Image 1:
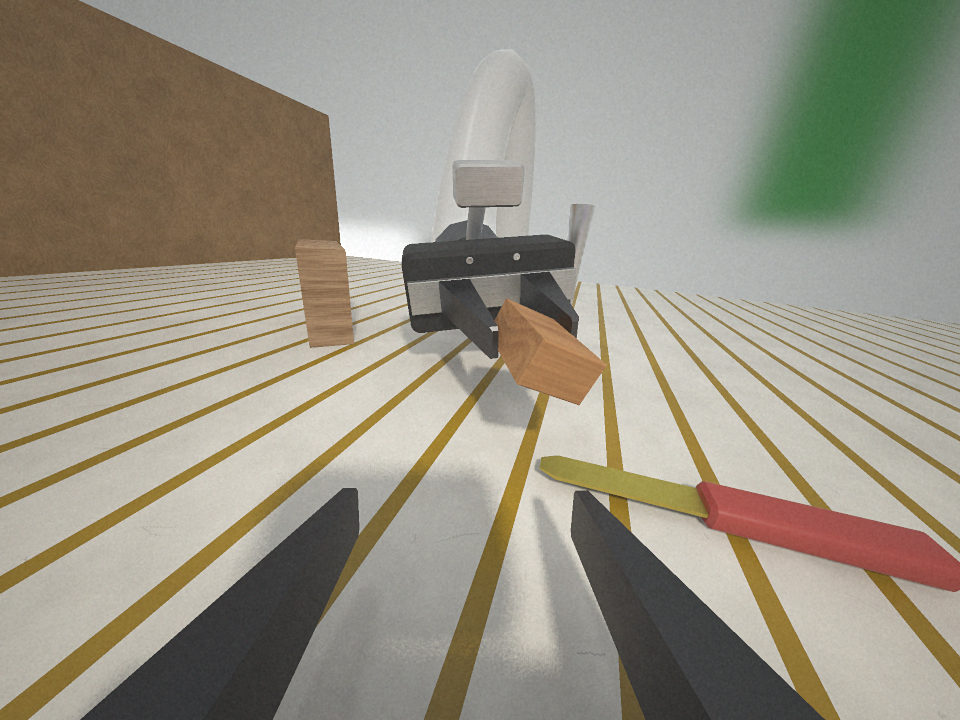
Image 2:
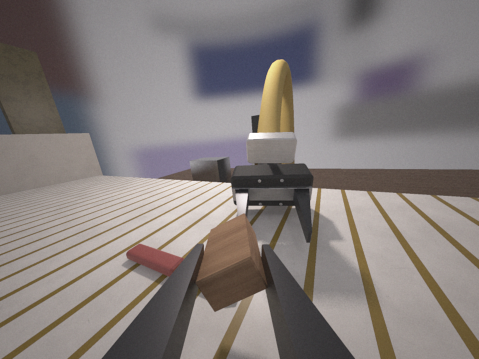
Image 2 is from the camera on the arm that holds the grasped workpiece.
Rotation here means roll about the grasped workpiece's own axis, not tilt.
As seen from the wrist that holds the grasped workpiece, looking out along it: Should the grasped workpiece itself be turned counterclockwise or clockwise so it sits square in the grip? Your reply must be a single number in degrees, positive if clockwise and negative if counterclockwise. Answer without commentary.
28.7
